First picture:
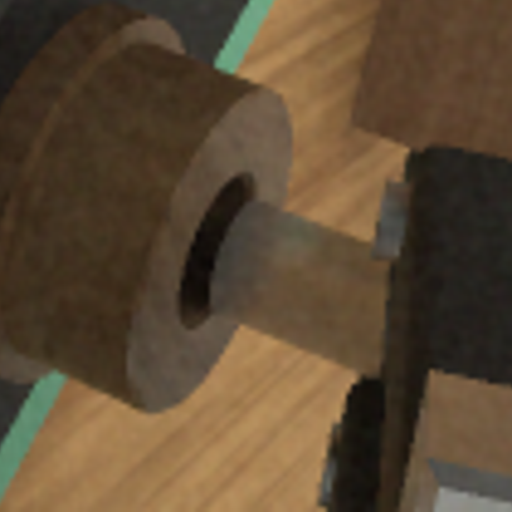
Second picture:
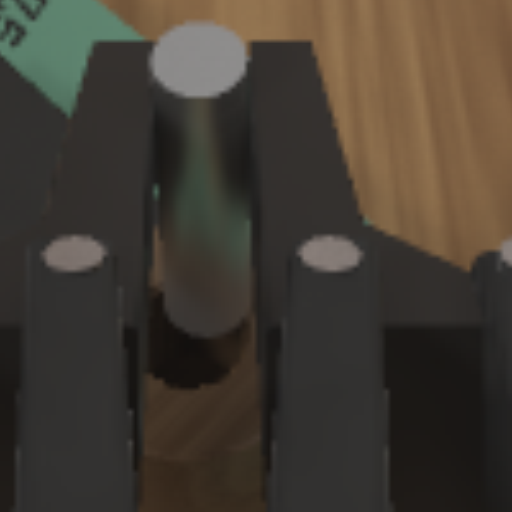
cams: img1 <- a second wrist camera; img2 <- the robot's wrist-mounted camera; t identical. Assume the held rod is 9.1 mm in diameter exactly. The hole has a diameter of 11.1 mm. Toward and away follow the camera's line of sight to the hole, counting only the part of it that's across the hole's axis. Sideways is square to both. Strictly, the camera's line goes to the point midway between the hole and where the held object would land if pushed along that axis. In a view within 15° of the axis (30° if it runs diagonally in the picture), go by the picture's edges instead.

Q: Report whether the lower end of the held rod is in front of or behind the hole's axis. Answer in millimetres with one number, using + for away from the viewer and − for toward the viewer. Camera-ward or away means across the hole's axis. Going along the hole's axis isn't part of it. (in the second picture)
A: 3.7
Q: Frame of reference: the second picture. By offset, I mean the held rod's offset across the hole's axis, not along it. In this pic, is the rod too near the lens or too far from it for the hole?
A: Too far
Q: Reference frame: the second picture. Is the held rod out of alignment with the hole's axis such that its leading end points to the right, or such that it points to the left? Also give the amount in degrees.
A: Right, 1 degree
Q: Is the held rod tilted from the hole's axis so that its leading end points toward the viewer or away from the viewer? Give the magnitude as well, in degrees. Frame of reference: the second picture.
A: 0 degrees
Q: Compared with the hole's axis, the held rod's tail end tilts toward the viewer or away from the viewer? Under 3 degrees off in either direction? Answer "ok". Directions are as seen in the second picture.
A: ok
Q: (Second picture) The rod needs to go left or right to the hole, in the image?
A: Left
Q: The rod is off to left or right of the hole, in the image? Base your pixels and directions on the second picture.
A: Right
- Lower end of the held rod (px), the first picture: (238,256)
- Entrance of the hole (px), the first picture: (218,249)
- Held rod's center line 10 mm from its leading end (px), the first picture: (345,299)
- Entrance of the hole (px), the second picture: (189,330)
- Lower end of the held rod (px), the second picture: (207,294)
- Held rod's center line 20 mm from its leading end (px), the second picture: (202,149)
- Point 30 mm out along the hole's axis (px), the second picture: (188,105)
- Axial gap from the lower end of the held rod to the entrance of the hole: 0.3 mm
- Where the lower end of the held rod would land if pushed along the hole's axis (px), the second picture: (207,296)
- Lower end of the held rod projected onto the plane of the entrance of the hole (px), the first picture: (235,255)
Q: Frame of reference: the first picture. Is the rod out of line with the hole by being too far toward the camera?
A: No
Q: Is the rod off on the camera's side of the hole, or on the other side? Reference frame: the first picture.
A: the other side
